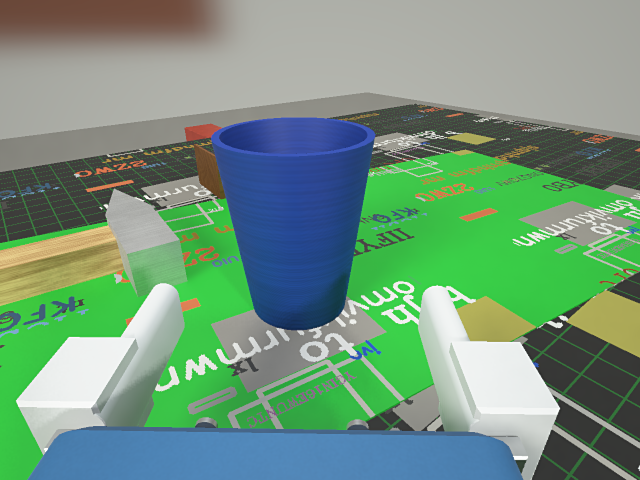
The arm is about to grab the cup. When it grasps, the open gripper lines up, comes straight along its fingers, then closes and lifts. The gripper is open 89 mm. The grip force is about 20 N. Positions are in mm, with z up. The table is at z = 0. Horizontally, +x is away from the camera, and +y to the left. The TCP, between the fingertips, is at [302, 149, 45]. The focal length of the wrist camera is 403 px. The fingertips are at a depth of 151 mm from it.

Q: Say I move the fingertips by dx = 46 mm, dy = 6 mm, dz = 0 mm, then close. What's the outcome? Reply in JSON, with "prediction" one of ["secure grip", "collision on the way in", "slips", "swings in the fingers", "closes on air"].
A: {"prediction": "slips"}
